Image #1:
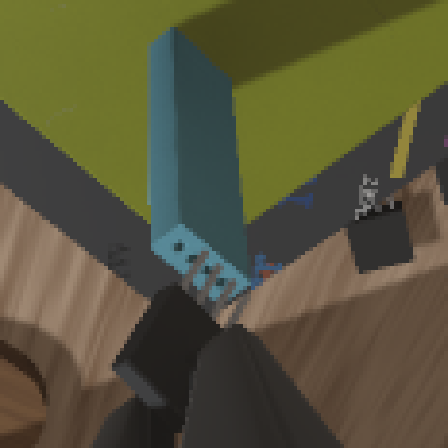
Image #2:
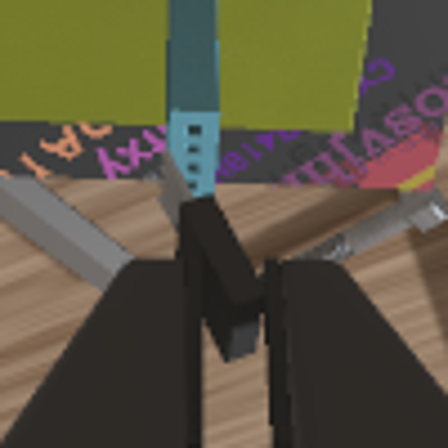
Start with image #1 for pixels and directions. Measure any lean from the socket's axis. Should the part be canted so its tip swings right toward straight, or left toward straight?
Left
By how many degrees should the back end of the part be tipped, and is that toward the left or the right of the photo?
27°, toward the right.
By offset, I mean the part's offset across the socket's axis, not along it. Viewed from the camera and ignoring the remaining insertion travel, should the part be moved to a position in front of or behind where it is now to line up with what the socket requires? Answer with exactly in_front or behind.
behind
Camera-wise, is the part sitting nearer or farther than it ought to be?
nearer
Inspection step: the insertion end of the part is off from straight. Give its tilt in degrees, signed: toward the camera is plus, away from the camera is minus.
7°
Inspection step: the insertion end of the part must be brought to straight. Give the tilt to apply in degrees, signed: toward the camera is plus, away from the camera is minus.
-7°
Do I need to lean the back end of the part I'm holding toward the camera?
Yes.
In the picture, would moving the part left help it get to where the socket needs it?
Yes
